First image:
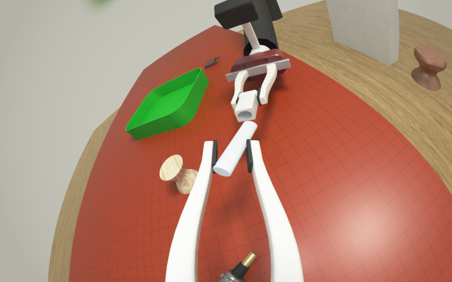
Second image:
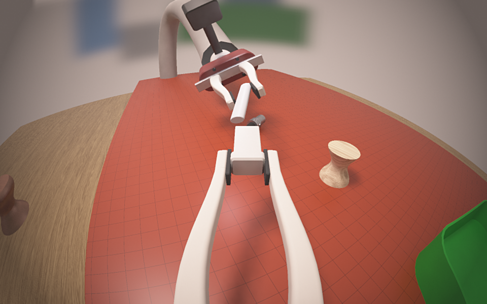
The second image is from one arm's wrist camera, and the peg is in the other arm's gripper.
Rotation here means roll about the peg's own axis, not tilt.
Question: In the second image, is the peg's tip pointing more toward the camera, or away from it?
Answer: Toward
